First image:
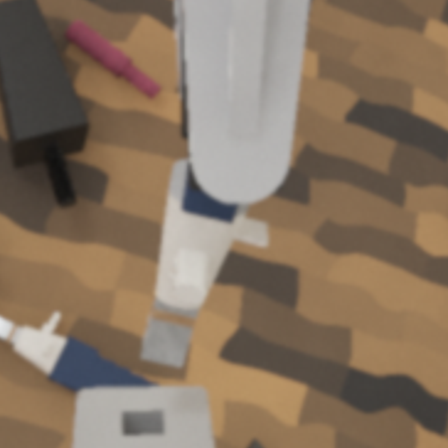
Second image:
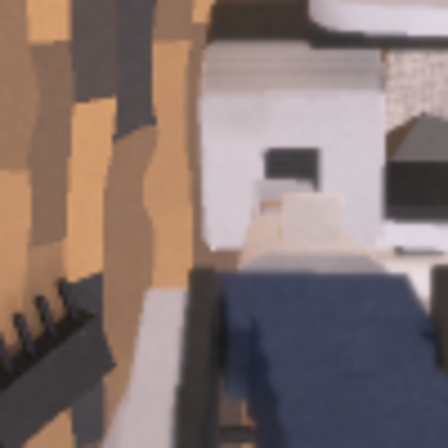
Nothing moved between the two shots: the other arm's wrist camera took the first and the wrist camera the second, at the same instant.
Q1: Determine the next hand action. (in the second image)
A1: Tilt the gripped part's back end 7 deg left and 13 deg away from the camera, pivoting on its tip. Roll it 6 deg counterclockwise, as seen from its back end. Move the gripped part 0.1 cm right and 0.3 cm away from the camera. Then slide it straight in.
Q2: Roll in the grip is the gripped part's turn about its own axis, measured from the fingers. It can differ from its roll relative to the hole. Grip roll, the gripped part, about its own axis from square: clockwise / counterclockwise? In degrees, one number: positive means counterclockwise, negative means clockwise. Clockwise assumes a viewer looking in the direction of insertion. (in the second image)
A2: -5
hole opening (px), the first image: (142, 422)
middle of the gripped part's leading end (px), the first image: (162, 351)
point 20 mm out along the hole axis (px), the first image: (140, 299)
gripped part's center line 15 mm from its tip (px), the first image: (188, 261)
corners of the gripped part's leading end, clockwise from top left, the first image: (144, 334), (184, 343), (181, 368), (140, 359)
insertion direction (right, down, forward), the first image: [-0.03, 0.82, 0.58]
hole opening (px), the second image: (292, 173)
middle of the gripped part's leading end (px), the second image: (280, 206)
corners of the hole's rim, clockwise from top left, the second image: (262, 149), (320, 148), (321, 197), (264, 198)
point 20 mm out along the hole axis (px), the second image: (290, 278)
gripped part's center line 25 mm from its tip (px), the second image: (311, 300)
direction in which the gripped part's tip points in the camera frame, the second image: [-0.24, -0.29, 0.92]
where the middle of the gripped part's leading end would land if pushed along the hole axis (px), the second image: (281, 150)
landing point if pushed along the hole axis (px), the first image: (162, 417)
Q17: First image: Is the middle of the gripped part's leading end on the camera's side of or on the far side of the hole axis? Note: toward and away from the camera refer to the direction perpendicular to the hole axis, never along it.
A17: far side
